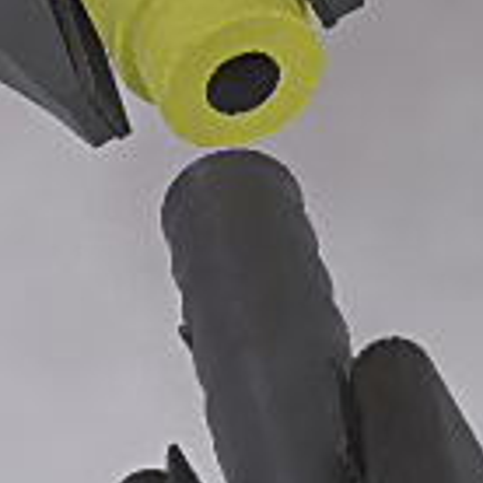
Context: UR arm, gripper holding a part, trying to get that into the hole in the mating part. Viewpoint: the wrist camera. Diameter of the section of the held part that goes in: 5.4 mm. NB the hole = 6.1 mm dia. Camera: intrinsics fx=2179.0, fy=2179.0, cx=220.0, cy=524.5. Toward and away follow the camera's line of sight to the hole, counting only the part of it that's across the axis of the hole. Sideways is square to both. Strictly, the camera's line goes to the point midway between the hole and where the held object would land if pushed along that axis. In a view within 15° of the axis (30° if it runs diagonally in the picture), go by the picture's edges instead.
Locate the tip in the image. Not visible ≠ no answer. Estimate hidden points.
(222, 178)
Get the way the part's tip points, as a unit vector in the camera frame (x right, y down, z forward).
[-0.13, -0.60, 0.79]
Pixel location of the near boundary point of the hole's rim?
(229, 58)
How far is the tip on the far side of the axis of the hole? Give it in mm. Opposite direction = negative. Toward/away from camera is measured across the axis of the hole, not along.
+0.3
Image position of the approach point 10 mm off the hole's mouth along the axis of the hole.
(290, 168)
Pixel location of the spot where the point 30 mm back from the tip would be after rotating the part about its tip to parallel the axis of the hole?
(376, 470)
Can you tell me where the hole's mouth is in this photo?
(242, 83)
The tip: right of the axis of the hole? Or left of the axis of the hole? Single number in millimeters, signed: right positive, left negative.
-4.8
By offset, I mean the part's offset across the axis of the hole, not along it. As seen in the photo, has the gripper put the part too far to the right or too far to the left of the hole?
It has put it too far to the left.
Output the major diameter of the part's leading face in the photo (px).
59 px
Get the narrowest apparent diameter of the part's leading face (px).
52 px
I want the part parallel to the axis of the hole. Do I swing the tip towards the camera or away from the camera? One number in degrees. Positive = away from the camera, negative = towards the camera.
-19
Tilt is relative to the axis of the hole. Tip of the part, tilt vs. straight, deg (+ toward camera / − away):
-19°
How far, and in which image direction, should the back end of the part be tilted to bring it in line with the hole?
5° to the right
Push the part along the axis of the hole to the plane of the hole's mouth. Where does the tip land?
(189, 116)
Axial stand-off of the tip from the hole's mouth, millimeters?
7.4 mm
